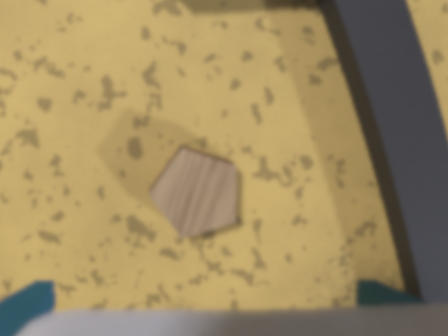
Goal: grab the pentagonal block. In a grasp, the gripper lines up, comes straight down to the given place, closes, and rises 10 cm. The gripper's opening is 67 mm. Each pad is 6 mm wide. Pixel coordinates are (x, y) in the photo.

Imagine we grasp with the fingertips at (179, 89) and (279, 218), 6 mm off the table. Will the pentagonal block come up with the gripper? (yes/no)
no
